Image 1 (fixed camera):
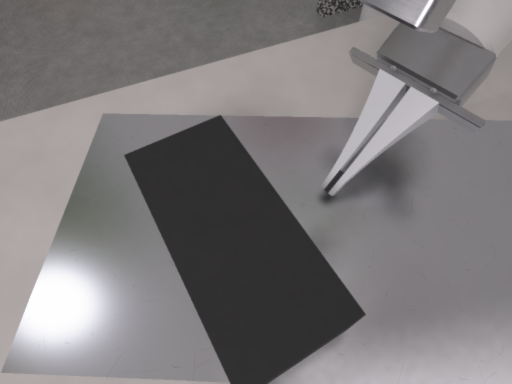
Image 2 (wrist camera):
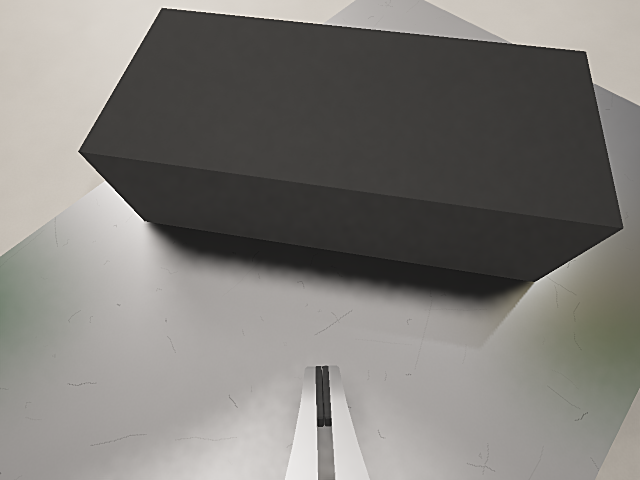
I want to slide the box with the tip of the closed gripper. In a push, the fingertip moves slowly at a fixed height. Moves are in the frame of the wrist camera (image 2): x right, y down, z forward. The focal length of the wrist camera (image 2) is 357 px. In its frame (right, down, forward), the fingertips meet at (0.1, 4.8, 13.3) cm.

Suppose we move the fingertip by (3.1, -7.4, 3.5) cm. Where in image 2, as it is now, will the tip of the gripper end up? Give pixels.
(386, 186)

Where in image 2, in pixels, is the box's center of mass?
(346, 143)

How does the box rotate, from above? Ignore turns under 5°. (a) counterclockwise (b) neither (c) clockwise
a
